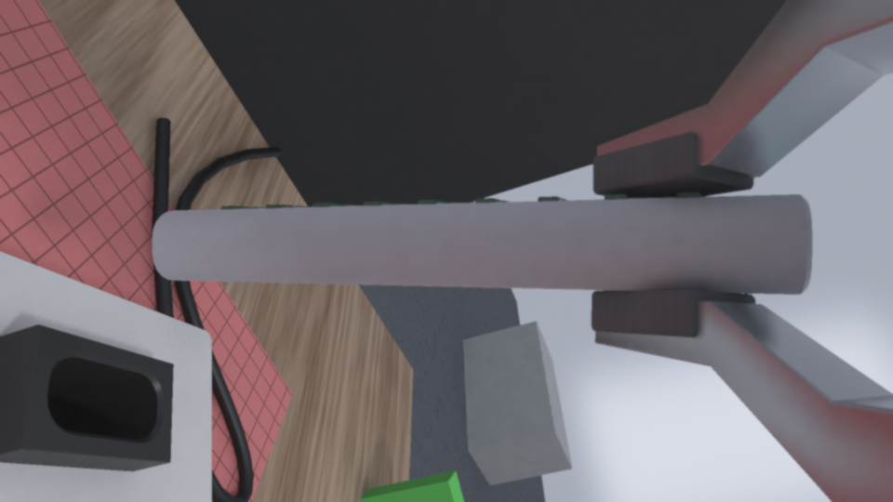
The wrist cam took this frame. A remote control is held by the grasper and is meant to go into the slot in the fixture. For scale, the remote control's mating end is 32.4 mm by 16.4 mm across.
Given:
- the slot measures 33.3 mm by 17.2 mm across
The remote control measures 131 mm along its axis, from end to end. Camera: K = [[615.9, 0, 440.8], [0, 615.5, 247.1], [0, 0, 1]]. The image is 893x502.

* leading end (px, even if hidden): (200,244)
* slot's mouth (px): (111,399)
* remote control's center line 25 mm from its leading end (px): (285,244)
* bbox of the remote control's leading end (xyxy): [152, 214, 240, 276]
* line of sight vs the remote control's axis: 48 degrees
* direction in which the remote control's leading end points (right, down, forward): [-0.94, 0.00, 0.34]
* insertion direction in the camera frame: [-0.93, 0.28, 0.22]
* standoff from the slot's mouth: 28.4 mm
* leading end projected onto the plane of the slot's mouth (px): (108,275)
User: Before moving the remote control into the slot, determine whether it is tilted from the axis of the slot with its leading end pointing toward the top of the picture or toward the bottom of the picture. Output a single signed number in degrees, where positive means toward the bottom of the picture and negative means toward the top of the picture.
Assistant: -15
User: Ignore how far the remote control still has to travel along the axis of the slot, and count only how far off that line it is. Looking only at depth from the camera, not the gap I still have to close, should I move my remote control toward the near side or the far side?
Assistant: Toward the near side.
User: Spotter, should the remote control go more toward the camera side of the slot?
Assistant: Yes
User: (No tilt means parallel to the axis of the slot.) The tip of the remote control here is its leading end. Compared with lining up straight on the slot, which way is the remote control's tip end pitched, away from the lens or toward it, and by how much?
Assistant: Away from the lens, 8°
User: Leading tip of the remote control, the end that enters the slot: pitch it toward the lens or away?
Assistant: Toward the lens
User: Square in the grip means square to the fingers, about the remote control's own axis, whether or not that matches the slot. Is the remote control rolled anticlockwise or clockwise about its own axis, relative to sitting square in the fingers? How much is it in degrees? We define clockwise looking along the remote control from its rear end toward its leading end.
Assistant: anticlockwise, 7 degrees
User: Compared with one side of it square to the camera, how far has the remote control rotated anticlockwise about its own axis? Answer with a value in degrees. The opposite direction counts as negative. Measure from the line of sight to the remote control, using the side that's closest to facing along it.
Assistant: 1
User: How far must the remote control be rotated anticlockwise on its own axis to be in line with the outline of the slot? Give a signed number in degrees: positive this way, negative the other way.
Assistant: -23
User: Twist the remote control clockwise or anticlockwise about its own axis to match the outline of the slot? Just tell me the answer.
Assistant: clockwise
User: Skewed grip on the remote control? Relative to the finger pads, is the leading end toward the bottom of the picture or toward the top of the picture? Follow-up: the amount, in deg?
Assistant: 0 degrees
